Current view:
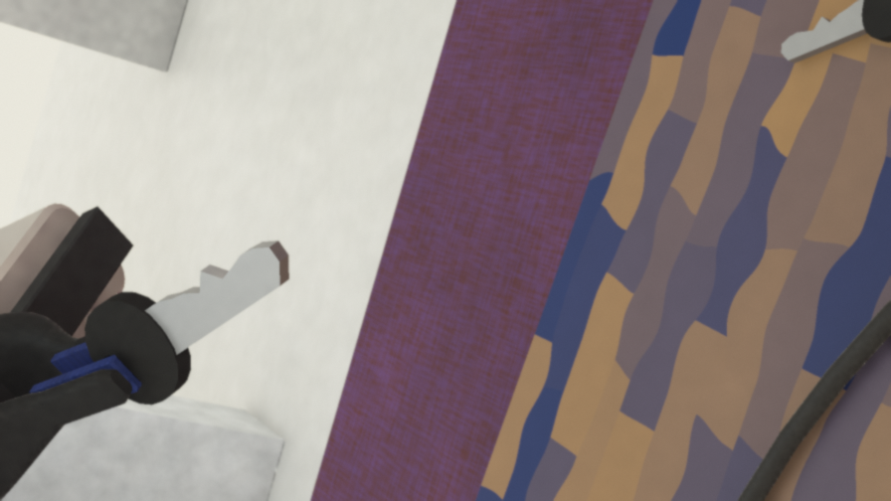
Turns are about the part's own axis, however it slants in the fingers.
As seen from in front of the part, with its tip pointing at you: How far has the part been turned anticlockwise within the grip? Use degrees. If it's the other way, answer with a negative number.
-18

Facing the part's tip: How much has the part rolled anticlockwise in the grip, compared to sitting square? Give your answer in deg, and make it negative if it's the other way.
-18

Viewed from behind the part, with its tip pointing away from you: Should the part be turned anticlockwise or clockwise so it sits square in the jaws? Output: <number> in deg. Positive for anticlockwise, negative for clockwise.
-18

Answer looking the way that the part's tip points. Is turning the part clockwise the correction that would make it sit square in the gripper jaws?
yes

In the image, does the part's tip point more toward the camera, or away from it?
toward
